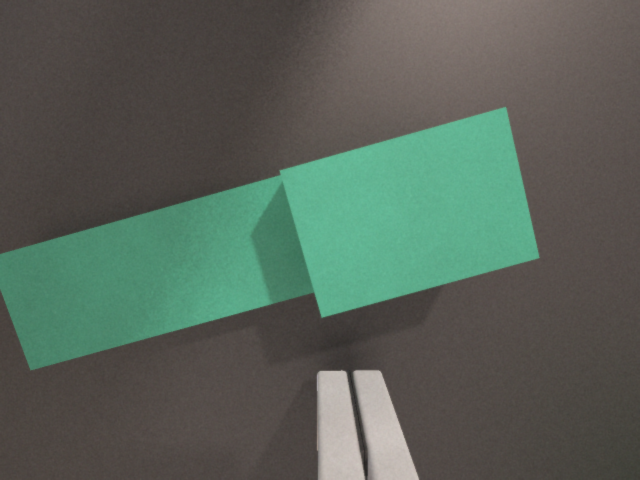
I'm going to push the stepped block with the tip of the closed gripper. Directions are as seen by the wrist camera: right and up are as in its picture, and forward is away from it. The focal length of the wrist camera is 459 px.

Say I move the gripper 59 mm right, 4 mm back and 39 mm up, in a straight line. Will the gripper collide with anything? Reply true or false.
false
